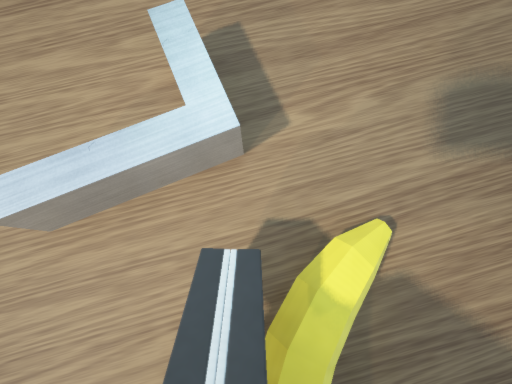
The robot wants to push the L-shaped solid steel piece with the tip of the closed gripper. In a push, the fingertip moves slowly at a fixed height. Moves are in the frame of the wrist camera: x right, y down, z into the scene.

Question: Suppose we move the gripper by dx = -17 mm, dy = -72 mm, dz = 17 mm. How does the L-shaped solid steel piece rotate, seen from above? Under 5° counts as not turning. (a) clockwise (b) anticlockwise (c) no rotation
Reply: b

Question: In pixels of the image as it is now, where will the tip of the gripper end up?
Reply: [198, 102]

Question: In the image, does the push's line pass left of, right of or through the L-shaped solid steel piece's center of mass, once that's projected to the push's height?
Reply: Right of it

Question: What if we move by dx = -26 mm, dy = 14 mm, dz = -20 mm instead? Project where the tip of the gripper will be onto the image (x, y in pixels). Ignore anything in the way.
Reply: [146, 328]

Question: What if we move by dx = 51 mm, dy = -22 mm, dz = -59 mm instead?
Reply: [491, 236]

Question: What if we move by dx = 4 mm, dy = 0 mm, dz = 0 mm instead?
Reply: [242, 267]

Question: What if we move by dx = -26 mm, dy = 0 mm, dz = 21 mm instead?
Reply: [181, 254]

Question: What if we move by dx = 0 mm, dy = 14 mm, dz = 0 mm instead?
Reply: [232, 301]
